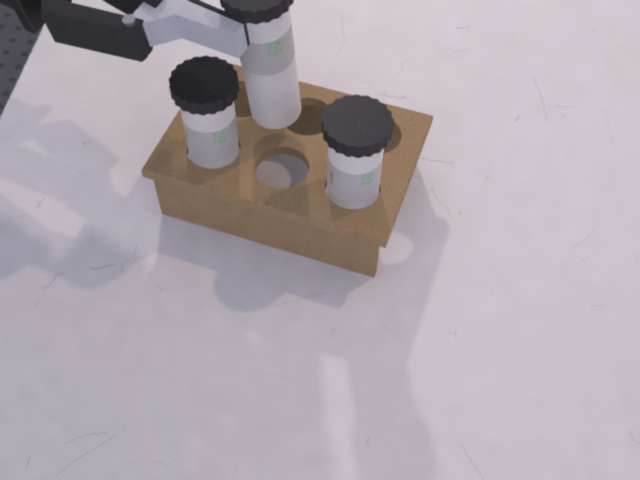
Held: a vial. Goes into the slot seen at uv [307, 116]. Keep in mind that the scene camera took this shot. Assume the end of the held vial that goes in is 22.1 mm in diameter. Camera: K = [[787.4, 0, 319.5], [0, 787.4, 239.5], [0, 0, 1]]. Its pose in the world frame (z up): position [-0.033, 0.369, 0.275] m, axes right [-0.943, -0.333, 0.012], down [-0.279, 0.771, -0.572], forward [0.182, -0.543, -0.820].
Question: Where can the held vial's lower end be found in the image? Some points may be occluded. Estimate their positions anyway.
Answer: (276, 110)
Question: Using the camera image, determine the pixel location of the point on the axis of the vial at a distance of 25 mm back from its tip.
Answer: (270, 72)
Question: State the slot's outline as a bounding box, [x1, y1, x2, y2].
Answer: [281, 97, 333, 135]
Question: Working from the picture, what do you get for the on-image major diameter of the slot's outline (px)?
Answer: 52
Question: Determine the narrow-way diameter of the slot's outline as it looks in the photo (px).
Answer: 38
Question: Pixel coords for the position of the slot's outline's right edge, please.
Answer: (333, 115)
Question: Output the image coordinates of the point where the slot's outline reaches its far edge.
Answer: (306, 97)
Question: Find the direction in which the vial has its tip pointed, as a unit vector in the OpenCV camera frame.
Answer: [0.05, 0.47, 0.88]
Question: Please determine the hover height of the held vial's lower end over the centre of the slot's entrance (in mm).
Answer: 10.2
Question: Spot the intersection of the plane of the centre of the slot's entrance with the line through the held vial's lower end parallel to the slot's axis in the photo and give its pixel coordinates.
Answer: (277, 126)
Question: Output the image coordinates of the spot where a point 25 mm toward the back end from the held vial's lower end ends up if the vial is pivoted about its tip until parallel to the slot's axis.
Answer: (274, 67)
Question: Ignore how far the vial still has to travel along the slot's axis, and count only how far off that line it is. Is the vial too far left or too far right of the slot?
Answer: left
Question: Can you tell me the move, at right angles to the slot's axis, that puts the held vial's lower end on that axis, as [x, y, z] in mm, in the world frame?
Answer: [-10.7, -10.4, 0.0]
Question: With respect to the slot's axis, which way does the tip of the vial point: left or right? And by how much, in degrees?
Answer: 4° right
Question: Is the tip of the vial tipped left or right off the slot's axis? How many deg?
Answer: 4° right
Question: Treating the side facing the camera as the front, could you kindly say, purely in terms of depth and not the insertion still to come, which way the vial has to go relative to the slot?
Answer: Toward the back
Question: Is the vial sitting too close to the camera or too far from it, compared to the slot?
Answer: Too close
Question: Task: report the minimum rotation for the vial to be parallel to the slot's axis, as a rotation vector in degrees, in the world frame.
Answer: [8, -1, 0]
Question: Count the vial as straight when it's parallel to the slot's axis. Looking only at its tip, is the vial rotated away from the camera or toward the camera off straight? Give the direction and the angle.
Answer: Away from the camera, 7°
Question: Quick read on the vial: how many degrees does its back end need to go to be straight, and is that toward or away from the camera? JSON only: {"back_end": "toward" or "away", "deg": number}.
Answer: {"back_end": "away", "deg": 7}
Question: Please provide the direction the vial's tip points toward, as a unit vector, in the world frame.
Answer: [-0.02, -0.13, -0.99]
